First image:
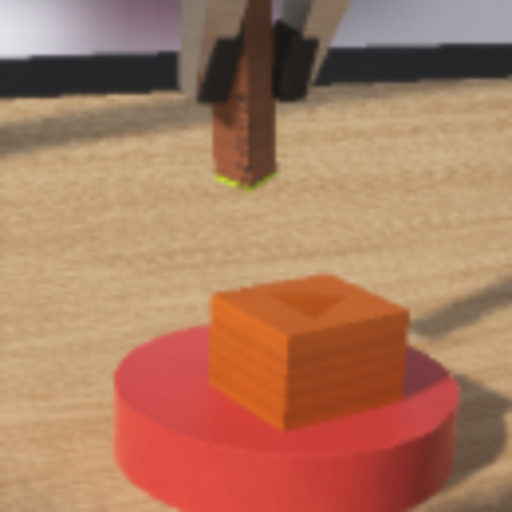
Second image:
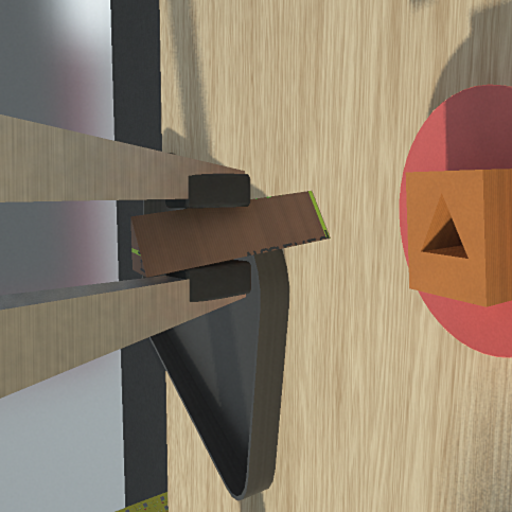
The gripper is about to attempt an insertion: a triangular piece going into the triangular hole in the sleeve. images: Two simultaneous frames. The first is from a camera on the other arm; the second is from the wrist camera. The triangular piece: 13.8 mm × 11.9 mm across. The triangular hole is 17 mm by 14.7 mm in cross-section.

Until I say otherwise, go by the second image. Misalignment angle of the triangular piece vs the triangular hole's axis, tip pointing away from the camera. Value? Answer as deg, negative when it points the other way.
-1
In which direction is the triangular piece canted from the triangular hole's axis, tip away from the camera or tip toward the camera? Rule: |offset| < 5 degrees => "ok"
ok
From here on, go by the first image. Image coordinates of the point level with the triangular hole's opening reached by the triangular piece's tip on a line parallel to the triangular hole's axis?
[243, 261]
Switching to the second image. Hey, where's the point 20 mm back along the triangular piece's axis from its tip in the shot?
[238, 235]
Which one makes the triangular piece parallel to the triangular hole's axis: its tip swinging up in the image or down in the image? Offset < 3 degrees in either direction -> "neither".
down
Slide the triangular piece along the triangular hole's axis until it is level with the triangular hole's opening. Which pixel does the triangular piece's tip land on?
[373, 215]
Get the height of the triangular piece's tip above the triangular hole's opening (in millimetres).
17.9 mm
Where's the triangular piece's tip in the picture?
[315, 221]
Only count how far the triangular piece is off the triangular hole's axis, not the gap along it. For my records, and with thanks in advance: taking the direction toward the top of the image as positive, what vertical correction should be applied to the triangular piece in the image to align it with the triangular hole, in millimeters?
-6.5 mm
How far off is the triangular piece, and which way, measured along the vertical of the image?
6.5 mm toward the top
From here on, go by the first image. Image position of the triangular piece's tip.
[247, 182]
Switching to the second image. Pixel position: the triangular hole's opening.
[442, 234]
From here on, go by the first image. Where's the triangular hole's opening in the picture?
[309, 302]
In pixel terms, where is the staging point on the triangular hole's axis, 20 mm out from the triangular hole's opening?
[315, 206]
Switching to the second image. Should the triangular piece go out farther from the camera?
No
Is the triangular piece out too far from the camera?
Yes
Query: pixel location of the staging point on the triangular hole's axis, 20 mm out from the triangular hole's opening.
[372, 243]
